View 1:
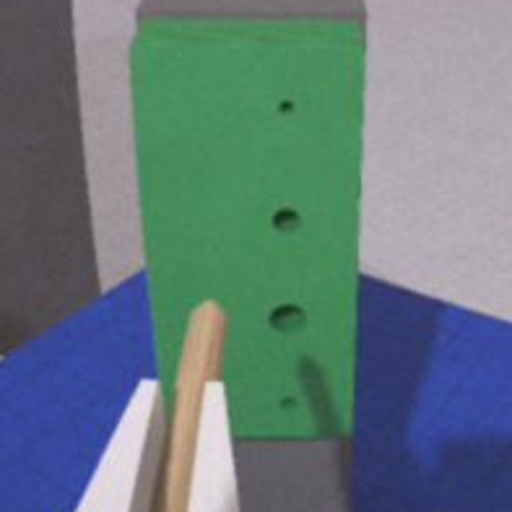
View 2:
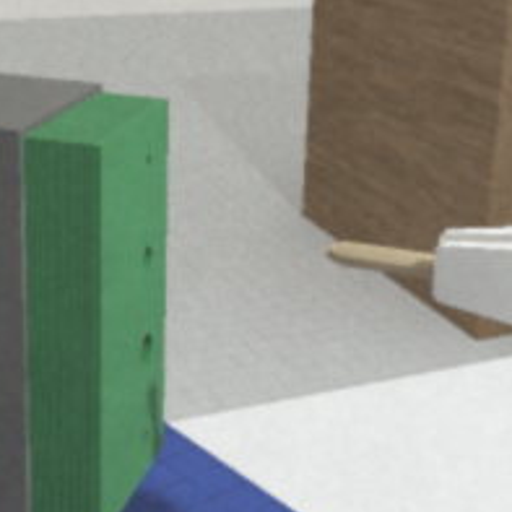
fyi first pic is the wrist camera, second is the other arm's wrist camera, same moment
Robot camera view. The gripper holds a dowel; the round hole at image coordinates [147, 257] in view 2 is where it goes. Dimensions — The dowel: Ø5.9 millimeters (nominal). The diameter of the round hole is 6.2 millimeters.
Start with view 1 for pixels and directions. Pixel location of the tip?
(211,307)
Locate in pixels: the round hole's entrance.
(286,221)
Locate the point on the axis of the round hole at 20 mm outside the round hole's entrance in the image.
(286,271)
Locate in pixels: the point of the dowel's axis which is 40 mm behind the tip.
(177,492)
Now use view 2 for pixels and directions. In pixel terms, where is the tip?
(328,251)
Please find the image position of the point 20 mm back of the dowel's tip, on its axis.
(410,263)
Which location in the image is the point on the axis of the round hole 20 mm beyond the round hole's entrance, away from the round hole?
(220,267)
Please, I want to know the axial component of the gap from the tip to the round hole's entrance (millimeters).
50 mm
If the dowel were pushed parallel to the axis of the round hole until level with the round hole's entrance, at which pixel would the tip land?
(131,225)
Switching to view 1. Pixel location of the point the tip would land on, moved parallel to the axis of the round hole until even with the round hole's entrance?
(230,167)
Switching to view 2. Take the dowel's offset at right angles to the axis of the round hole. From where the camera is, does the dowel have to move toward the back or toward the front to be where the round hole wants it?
back
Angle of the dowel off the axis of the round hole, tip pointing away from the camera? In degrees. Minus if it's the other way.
2
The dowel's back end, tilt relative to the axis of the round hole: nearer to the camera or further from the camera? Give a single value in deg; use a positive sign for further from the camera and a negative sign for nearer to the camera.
-2
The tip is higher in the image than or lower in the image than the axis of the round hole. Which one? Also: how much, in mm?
higher, 8 mm
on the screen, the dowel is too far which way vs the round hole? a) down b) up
b
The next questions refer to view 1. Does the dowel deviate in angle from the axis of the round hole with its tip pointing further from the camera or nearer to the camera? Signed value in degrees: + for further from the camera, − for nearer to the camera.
0
